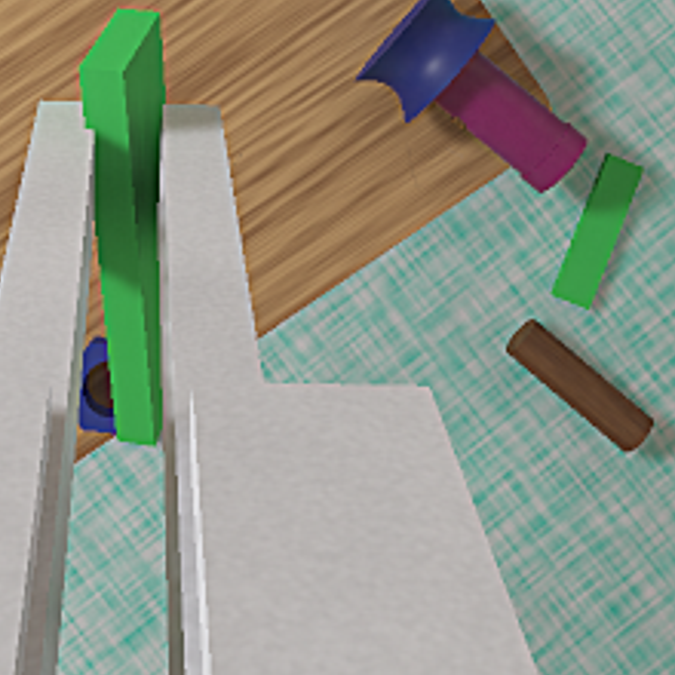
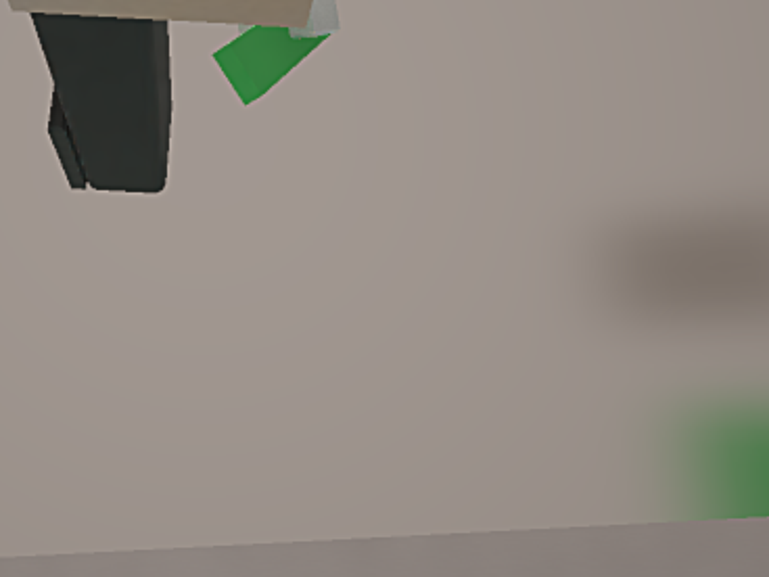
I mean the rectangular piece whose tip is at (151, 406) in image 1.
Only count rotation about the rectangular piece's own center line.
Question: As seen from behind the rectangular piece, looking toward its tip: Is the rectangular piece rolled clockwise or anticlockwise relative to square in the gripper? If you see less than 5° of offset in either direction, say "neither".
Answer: clockwise
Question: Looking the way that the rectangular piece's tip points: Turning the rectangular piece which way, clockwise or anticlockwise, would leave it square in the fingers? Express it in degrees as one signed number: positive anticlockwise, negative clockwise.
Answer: 17
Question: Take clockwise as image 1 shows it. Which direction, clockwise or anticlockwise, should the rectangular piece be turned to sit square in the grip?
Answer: anticlockwise
